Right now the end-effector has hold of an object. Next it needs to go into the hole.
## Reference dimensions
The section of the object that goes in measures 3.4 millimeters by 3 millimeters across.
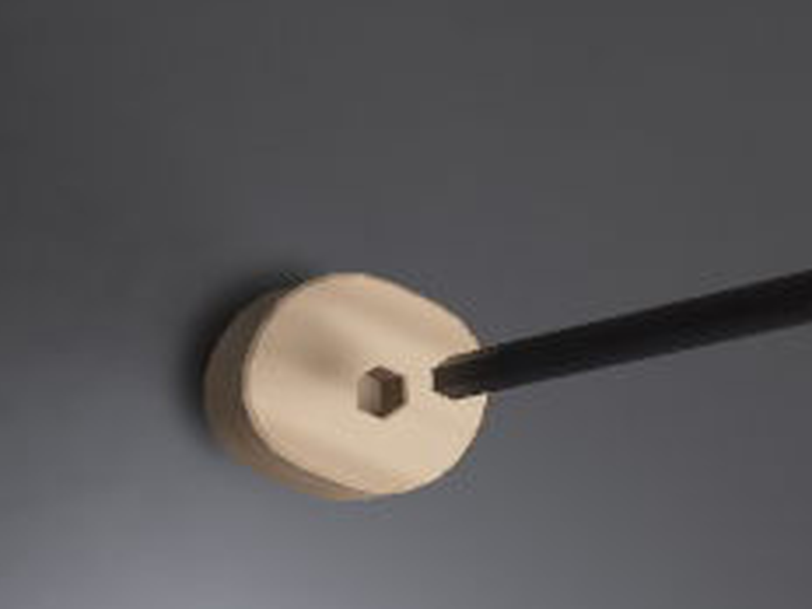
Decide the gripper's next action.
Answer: It's lined up and straight, so guide it straight in.

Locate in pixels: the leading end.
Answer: [450, 378]

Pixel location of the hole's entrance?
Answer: [381, 391]

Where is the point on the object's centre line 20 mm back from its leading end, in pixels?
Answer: [586, 347]

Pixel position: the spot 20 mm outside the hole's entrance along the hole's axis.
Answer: [506, 361]

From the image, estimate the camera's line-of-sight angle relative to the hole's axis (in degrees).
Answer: 25

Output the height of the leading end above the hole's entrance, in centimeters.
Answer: 1.2

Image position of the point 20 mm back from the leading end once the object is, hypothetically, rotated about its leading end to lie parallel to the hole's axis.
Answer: [584, 347]

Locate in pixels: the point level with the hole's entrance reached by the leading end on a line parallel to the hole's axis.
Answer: [379, 395]

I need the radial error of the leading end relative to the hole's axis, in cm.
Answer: 0.0
